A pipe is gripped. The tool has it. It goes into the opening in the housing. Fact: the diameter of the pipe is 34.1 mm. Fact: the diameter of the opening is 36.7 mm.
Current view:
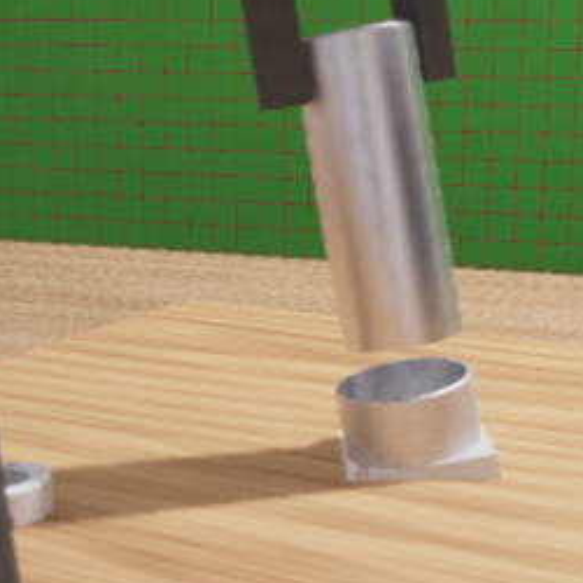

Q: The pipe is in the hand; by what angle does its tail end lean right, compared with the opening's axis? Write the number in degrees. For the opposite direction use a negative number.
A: -1

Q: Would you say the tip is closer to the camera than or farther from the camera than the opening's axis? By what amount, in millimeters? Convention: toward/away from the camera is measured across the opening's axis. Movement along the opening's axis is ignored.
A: Hard to tell from this view: somewhere between 7.0 mm closer and 3.0 mm farther. I'd look again from closer, or from another side.

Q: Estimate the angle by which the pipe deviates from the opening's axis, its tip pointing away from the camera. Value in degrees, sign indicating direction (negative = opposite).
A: -4

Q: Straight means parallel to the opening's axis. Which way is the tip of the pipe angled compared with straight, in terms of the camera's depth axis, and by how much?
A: Toward the camera, 4°
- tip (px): [403, 336]
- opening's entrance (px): [403, 378]
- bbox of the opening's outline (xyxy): [340, 358, 466, 400]
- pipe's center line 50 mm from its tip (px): [372, 161]
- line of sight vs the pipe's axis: 79°
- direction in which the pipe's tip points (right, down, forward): [0.17, 0.98, 0.12]
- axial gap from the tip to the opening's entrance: 12.3 mm
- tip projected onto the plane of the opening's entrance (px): [410, 378]
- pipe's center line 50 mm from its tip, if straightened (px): [375, 162]
